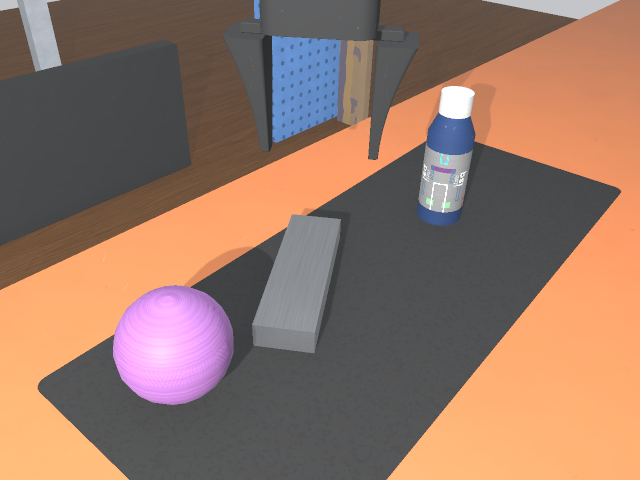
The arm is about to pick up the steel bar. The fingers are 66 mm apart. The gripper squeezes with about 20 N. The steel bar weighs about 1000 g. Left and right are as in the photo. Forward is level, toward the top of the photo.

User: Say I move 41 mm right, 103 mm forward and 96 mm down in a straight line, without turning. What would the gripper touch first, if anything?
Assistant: Nothing
